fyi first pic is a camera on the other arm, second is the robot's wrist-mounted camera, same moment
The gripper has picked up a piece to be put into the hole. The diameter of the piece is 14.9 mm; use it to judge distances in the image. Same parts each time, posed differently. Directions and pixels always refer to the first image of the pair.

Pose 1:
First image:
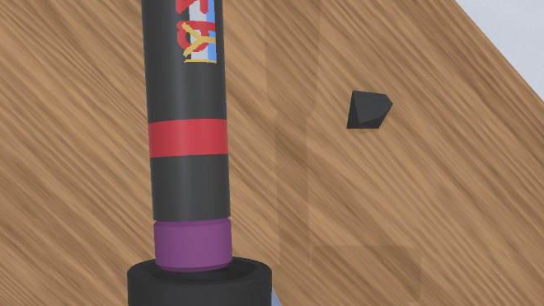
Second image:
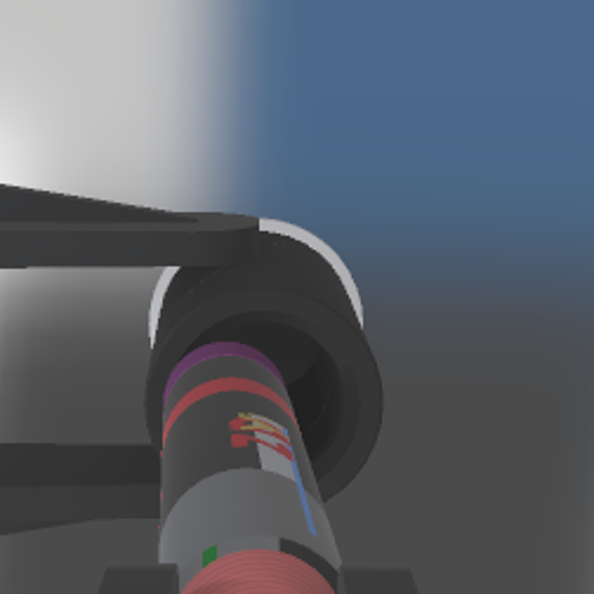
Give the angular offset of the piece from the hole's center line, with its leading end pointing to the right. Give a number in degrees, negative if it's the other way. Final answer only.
2
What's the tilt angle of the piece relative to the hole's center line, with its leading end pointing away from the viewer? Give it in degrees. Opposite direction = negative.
-2
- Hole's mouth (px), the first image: [199, 268]
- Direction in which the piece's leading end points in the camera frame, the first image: [0.05, 0.99, 0.13]

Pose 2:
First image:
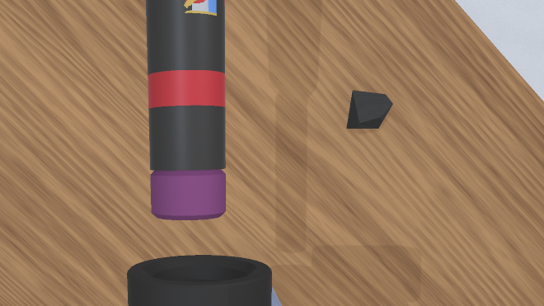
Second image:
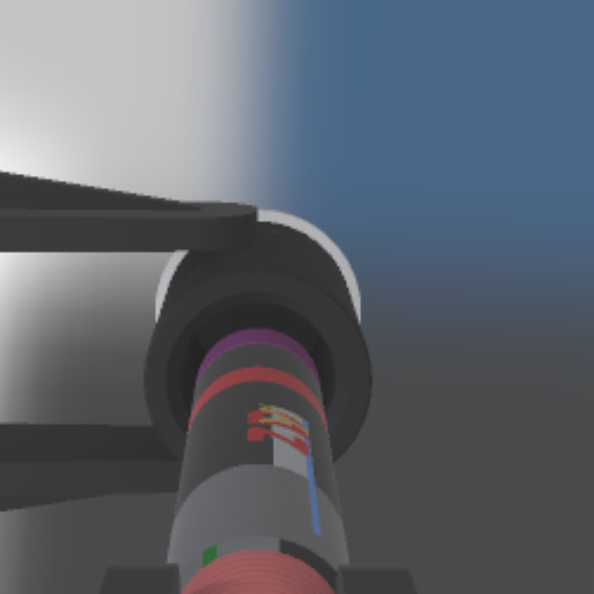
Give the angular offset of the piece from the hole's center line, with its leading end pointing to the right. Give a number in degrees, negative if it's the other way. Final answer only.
0
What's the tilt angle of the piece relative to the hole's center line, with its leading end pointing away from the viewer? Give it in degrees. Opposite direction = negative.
0
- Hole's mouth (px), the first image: [199, 268]
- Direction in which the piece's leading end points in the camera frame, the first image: [0.02, 0.99, 0.16]

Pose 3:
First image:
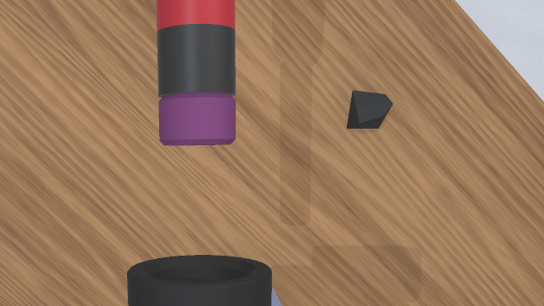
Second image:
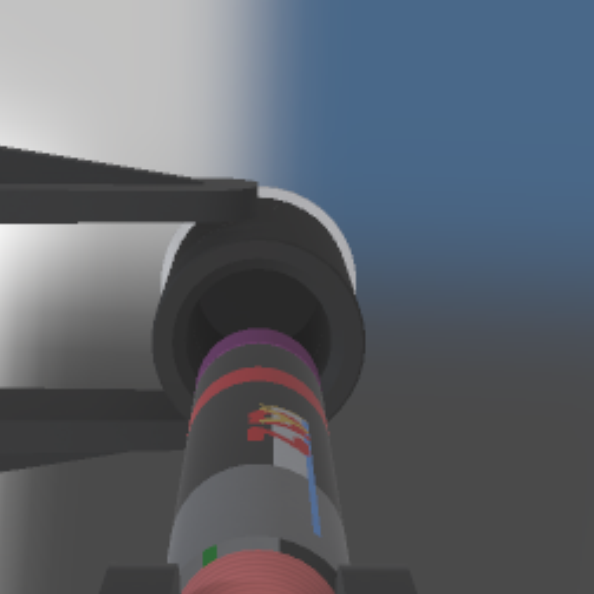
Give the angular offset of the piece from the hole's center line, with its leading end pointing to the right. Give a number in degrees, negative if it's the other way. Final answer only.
0
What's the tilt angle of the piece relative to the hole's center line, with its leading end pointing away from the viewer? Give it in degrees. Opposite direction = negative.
0
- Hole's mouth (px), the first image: [199, 268]
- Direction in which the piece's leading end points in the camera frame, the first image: [0.02, 0.99, 0.16]
